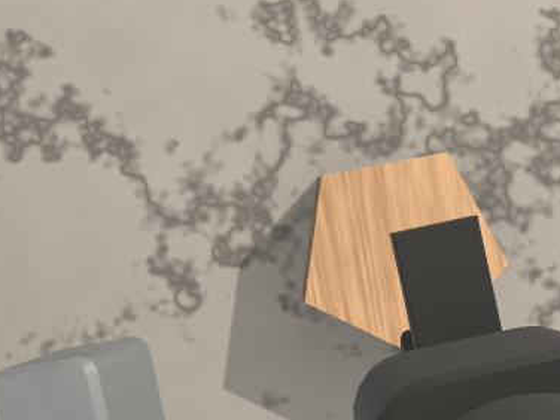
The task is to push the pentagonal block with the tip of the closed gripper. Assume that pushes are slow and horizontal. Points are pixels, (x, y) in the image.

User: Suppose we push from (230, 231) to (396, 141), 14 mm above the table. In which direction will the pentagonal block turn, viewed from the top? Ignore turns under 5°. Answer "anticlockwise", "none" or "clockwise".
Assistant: clockwise
